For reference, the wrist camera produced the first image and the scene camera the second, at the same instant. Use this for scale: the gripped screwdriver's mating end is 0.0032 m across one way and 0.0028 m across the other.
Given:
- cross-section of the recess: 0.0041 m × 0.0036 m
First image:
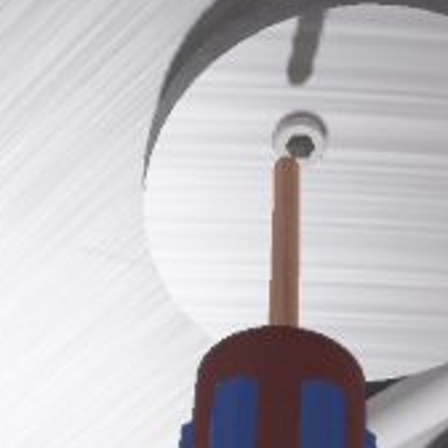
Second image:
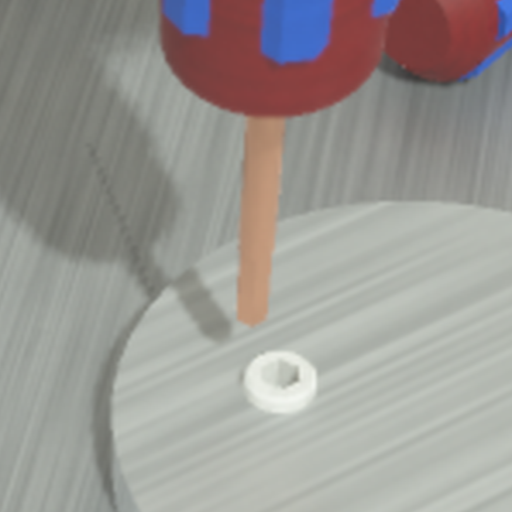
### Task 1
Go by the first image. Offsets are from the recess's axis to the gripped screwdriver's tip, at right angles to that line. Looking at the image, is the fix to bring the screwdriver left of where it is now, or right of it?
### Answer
The fix is to bring it right.
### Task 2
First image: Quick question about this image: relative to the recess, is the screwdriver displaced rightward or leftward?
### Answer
It's displaced leftward.
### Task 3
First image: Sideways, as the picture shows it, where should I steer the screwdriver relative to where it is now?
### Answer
Further right
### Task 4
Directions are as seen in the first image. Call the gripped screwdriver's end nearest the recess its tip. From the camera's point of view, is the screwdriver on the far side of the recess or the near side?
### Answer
The near side
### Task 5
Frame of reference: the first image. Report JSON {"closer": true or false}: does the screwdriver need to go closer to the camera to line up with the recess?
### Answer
{"closer": false}
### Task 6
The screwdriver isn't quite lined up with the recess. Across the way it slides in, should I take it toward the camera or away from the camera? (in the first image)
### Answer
away
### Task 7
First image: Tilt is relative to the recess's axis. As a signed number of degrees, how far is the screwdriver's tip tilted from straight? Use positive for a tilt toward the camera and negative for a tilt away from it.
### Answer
+7°
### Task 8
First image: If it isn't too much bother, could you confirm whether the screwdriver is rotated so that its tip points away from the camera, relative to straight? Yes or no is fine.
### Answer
No
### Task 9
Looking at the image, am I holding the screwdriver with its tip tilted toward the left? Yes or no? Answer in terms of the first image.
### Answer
No
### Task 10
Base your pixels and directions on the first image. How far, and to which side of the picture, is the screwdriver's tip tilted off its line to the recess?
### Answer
8° to the right
